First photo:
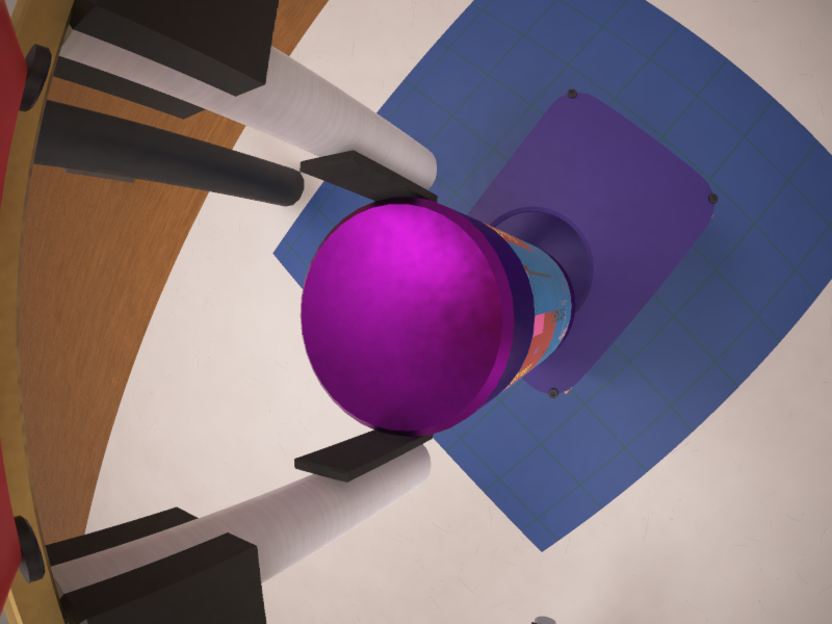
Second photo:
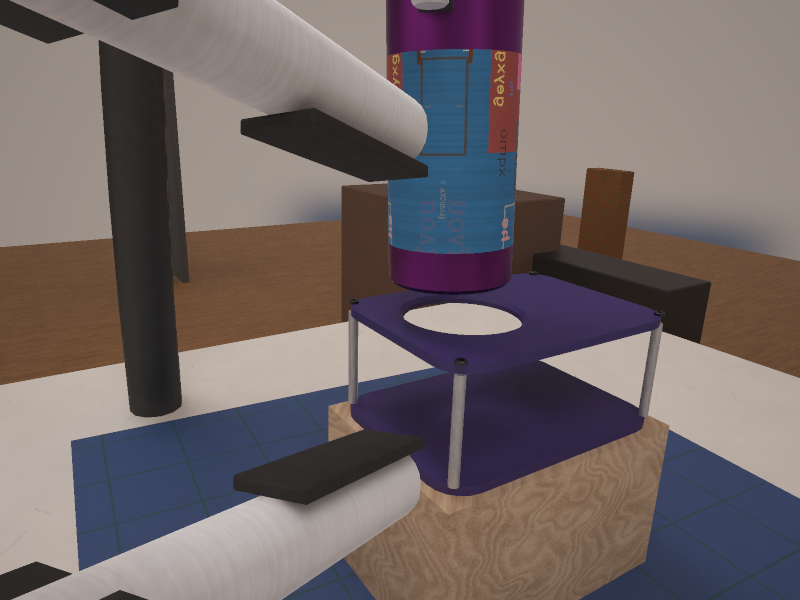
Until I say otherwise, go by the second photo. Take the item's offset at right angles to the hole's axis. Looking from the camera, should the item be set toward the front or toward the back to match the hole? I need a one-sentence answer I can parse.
It should be set toward the back.

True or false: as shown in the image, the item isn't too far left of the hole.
False

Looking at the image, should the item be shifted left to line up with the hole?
No

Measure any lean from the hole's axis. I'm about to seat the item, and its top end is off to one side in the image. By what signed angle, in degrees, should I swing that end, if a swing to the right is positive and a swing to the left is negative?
2°

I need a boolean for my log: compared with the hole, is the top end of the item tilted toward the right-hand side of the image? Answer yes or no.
no

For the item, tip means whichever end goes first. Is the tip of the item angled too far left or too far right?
Too far right
